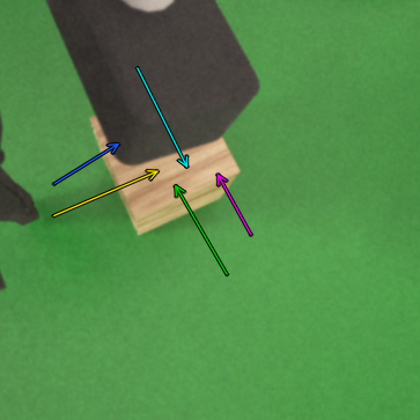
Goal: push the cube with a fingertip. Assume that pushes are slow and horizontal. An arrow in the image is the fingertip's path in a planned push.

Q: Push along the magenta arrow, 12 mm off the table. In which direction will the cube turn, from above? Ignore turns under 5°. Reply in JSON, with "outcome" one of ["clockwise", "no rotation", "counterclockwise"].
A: {"outcome": "counterclockwise"}

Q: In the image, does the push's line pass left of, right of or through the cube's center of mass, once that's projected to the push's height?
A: Right of it

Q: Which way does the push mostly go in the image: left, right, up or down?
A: up

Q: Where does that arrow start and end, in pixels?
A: From [251, 234] to [218, 174]
